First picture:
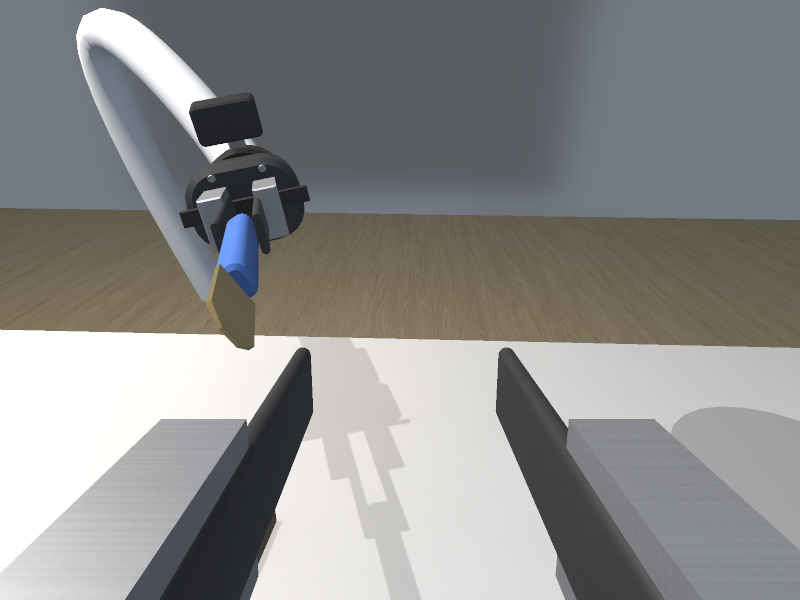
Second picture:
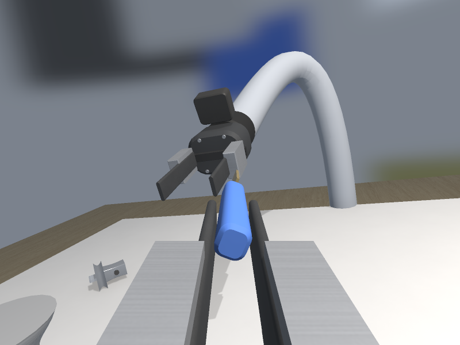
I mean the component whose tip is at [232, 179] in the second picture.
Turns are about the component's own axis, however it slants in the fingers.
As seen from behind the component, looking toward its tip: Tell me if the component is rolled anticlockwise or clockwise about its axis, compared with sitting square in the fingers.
Clockwise
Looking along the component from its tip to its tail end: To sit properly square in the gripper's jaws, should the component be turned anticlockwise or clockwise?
Clockwise
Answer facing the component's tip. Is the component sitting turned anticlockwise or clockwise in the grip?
Anticlockwise
